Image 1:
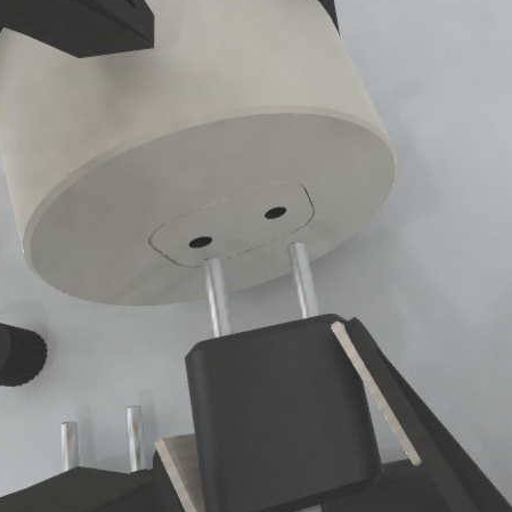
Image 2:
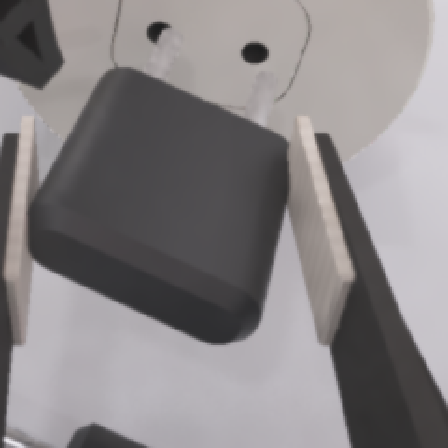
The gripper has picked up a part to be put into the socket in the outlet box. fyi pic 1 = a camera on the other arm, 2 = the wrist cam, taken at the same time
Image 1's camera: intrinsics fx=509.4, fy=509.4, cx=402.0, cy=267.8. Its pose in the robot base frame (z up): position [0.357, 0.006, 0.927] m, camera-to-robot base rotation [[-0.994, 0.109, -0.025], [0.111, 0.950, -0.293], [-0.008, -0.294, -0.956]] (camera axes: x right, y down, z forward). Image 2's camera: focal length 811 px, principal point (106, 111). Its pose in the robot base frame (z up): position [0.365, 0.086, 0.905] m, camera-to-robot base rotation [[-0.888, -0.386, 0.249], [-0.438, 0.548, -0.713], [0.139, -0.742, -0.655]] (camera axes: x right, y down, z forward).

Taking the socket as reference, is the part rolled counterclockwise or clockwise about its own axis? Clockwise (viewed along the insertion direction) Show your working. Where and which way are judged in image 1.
Across its leading end, its midline runs from (201, 261) to (304, 242)
Matched to the socket, that would run from (204, 264) to (303, 240)
So it's rolled about 9° clockwise
Final answer: clockwise

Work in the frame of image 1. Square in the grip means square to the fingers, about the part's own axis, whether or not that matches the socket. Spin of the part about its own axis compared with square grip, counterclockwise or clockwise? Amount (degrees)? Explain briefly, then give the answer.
Across its leading end, its midline runs from (201, 261) to (304, 242)
Square in the fingers, that would run from (207, 266) to (301, 238)
So it's rolled about 17° clockwise
Final answer: 17° clockwise

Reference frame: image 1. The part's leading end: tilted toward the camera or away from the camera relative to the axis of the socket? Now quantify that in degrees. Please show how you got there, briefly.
If it were straight, the part would be seen about 66° from end-on
It's seen about 69° from end-on
Its tail end leans 69 - 66 = 3° away from the camera, so its leading end points toward the camera
Final answer: 3° toward

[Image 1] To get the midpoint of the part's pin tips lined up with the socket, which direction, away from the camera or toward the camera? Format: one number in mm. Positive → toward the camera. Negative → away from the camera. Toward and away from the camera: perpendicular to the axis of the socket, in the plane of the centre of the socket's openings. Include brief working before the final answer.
Image 1: leading end at (254, 252), socket at (238, 227)
Image 2: leading end at (219, 57), socket at (207, 43)
Let g be the gap along the axis, d the offset away from image 1's camera, and s the offset to the right in image 1
s ≈ 1.4 mm
In image 1 it looks 6.4 mm out along the axis: 0.89 g + 0.45 d = 6.4
In image 2 it looks 2.4 mm out along the axis: 0.57 g + 0.78 d + 0.23 s = 2.4
Solving: g = 9.3 mm, d = -4.1 mm
Final answer: -4.1

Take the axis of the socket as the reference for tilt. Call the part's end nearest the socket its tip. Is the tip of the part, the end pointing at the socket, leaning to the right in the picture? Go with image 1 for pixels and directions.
Yes

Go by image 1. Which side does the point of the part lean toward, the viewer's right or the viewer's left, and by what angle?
The viewer's right, 9°

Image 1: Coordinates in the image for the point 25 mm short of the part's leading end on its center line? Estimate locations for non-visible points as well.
(273, 358)

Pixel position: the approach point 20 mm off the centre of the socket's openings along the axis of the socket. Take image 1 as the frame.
(265, 301)

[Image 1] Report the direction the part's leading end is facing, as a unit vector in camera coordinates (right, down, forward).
[-0.25, -0.93, 0.27]

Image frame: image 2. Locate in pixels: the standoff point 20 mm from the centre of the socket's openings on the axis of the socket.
(200, 107)

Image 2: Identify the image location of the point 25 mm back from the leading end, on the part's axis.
(187, 144)

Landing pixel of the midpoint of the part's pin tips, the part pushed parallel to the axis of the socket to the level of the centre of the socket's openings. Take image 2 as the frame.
(222, 29)

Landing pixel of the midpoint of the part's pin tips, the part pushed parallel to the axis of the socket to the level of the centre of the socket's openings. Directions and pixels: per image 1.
(241, 218)
